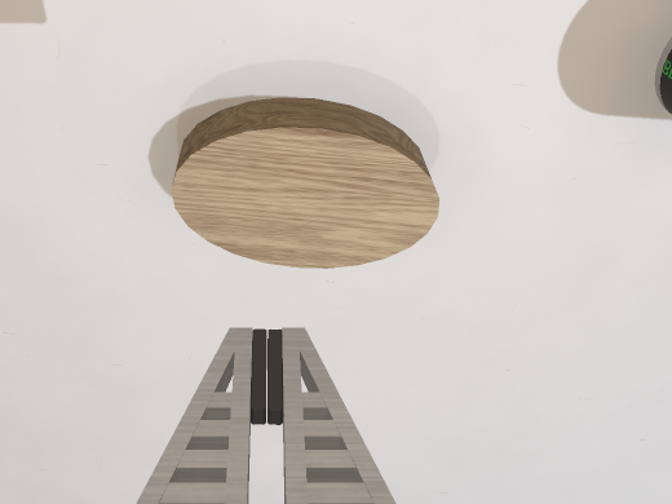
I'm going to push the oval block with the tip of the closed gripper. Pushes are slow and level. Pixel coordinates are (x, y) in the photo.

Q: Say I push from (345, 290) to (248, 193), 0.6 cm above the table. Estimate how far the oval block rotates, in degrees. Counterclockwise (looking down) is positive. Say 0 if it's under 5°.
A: -24
